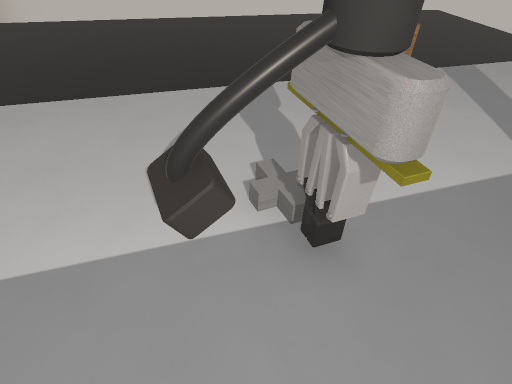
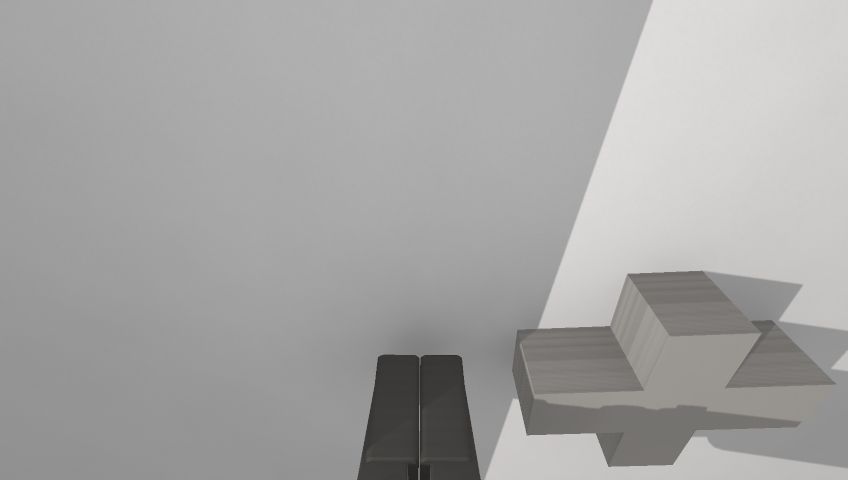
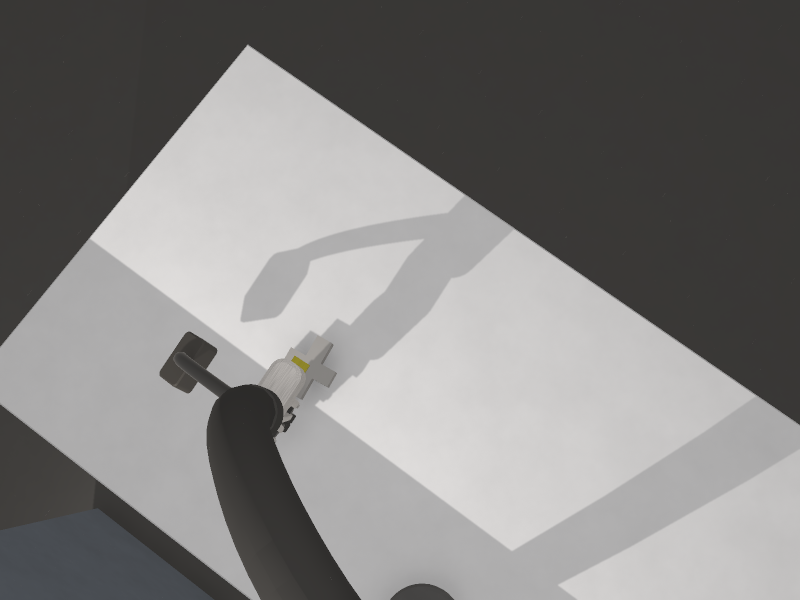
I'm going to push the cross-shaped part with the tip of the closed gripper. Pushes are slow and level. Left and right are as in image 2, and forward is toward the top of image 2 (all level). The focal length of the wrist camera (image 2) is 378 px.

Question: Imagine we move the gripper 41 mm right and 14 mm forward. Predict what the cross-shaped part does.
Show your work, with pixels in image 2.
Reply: The push goes from (419, 384) to (577, 352).
In image 2, it goes mostly right.
The center of mass is at (651, 376).
The push's line passes above the center of mass.
Pushing right, above the center of mass, turns it clockwise.
Answer: It slides, and turns clockwise by about 10° (seen from above).

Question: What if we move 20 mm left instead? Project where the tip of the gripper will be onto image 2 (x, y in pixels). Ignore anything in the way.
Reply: (347, 384)

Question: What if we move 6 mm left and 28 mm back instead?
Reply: (402, 435)

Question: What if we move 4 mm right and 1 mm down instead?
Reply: (432, 381)

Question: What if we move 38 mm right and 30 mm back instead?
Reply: (536, 439)

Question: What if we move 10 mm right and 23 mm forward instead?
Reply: (458, 327)

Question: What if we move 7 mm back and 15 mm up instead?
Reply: (419, 452)

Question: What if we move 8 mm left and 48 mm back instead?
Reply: (399, 465)
